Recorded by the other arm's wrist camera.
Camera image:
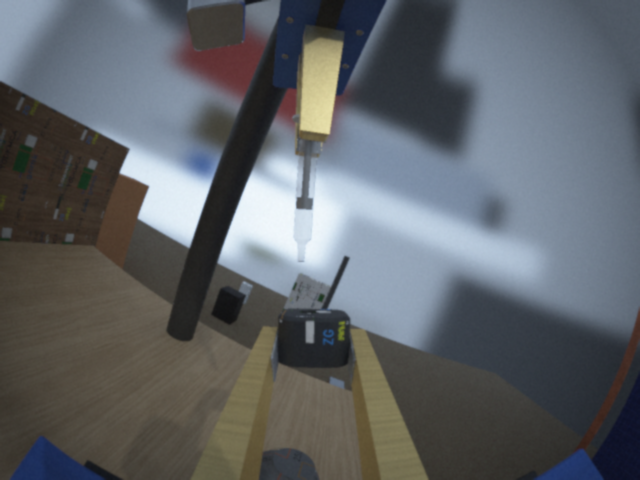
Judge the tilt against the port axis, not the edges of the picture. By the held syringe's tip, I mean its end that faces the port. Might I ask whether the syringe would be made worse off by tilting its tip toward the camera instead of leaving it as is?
No
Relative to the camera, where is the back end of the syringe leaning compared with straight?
Toward the camera
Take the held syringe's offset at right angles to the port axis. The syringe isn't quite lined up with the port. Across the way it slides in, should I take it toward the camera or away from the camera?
toward
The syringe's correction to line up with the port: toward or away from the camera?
Toward
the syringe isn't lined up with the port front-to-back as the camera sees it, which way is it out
back, away from the camera
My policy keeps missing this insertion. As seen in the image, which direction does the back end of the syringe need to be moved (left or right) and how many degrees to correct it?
Left, 2 degrees
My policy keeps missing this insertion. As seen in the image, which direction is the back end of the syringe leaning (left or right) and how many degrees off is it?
Right, 2 degrees
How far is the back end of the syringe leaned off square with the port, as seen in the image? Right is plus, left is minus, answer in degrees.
2°
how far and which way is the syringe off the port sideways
4.0 mm left
